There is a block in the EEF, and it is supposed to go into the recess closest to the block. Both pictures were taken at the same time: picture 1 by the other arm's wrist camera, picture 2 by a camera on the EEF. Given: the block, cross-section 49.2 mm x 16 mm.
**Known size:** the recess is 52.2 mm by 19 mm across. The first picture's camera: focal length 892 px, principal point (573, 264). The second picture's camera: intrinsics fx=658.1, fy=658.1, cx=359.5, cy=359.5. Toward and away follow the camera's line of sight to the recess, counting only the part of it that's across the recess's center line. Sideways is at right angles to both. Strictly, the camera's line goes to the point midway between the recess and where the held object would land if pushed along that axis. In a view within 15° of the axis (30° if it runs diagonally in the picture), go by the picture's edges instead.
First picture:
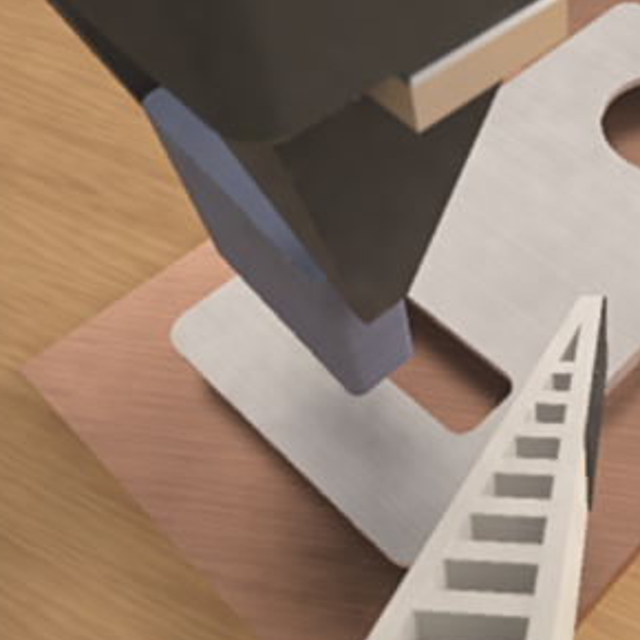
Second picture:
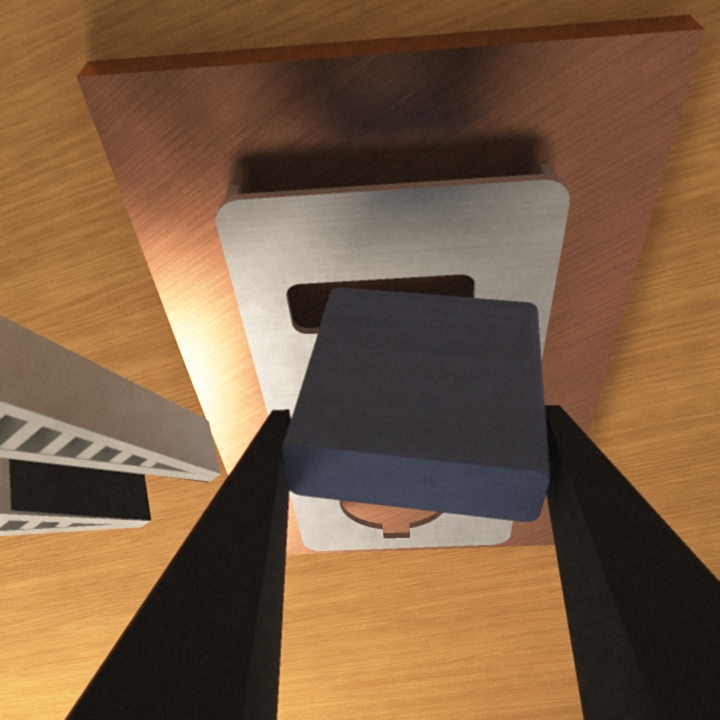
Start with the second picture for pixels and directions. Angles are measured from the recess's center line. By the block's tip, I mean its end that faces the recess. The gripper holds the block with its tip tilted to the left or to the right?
The tip is tilted to the right.
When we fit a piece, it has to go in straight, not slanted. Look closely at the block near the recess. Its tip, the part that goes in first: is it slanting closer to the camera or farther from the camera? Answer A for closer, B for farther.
B
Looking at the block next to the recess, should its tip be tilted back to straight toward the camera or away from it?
Its tip should be tilted back toward the camera.
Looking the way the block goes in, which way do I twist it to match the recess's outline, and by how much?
Counterclockwise, 3°
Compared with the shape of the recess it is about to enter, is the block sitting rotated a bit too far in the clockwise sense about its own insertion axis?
Yes
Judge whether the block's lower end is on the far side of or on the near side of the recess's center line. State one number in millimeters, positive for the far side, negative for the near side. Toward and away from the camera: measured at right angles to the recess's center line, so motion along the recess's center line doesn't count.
-13.2
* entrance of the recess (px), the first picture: (412, 346)
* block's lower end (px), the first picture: (312, 298)
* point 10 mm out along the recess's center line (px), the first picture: (406, 322)
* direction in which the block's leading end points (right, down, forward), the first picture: [-0.09, 0.49, 0.87]
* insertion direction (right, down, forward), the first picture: [-0.02, 0.61, 0.79]
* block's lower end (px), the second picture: (430, 320)
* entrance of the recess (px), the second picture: (381, 305)
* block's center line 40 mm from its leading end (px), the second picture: (415, 447)
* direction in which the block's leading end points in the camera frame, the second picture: [0.15, -0.67, 0.73]
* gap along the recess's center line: 22.1 mm
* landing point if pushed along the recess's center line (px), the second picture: (424, 264)
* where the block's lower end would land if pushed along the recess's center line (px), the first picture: (333, 354)
